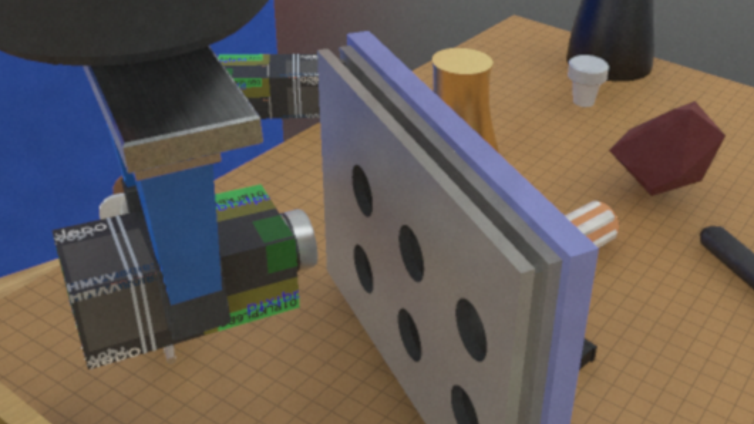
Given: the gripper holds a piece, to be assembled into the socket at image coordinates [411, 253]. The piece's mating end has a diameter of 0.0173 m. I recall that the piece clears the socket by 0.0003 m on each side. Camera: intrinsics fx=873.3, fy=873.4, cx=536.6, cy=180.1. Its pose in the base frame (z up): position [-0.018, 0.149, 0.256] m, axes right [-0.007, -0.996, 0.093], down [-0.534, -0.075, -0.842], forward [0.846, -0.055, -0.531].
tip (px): (307, 237)
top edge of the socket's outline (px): (403, 224)
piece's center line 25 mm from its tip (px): (218, 260)
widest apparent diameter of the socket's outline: 60 px
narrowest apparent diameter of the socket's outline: 21 px
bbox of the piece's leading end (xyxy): [297, 210, 317, 265]
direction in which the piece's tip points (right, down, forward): [0.84, -0.22, 0.49]
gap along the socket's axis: 28 mm
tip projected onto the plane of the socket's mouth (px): (398, 214)
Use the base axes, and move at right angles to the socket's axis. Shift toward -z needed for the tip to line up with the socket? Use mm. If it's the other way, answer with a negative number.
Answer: 8
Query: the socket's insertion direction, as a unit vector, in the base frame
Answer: [0.53, -0.85, 0.00]
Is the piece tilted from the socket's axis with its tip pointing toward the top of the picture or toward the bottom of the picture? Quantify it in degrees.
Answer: 0 deg
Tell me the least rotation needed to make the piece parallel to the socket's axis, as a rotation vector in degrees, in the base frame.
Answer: [0, 0, 0]
